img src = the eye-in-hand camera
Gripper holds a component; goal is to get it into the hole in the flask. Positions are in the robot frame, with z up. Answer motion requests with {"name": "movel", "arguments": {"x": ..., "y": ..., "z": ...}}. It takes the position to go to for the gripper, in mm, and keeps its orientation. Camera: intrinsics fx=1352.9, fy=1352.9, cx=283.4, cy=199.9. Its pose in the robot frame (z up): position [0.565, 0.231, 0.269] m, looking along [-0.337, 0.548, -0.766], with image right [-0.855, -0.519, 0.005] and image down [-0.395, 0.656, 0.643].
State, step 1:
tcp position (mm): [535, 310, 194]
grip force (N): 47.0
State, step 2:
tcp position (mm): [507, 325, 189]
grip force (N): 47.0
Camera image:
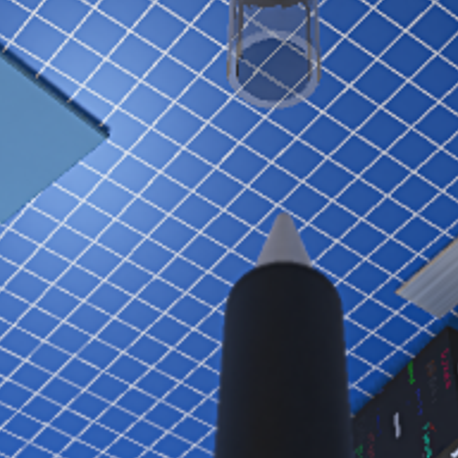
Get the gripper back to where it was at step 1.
{"name": "movel", "arguments": {"x": 535, "y": 310, "z": 194}}

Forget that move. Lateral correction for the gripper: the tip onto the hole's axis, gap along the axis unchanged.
{"name": "movel", "arguments": {"x": 510, "y": 323, "z": 189}}

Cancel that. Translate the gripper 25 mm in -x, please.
{"name": "movel", "arguments": {"x": 482, "y": 325, "z": 189}}
